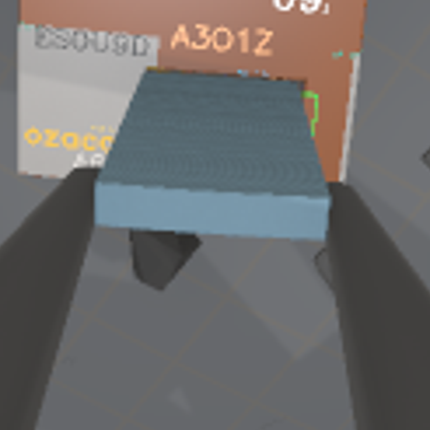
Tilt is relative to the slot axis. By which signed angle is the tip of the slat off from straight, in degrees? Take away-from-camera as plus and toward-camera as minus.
+8°
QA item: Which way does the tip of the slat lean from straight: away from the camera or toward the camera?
The tip leans 8° away from the camera.
